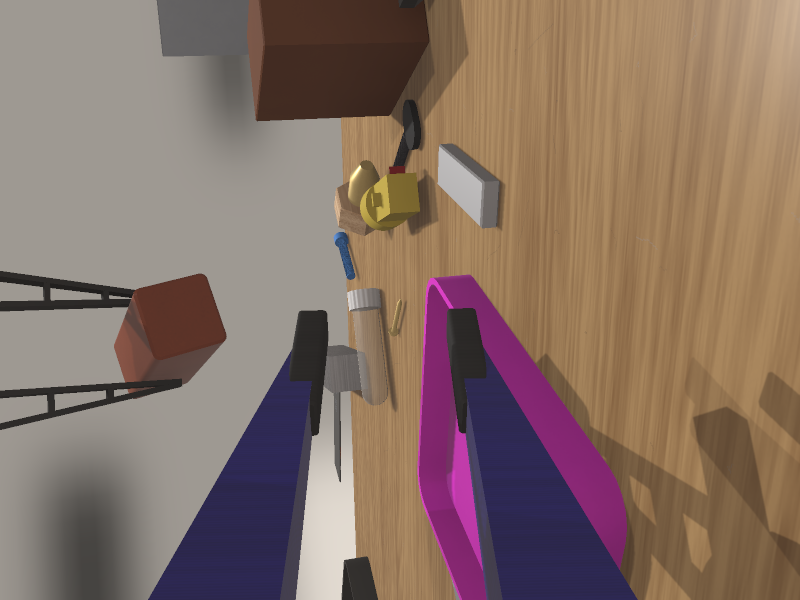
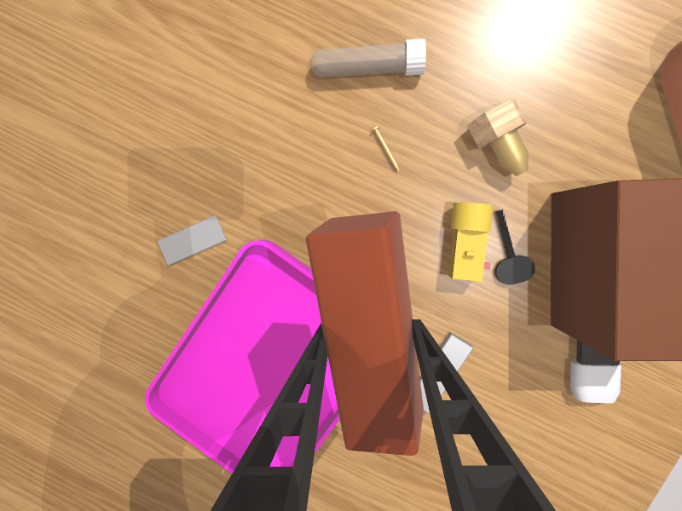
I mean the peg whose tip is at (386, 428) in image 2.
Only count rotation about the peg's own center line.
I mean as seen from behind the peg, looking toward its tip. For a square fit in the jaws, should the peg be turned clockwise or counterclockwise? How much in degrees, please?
Counterclockwise, 13°
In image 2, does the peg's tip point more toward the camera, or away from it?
Away
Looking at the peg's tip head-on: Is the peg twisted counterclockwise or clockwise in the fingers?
Counterclockwise
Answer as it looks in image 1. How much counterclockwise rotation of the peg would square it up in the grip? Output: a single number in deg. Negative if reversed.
-13
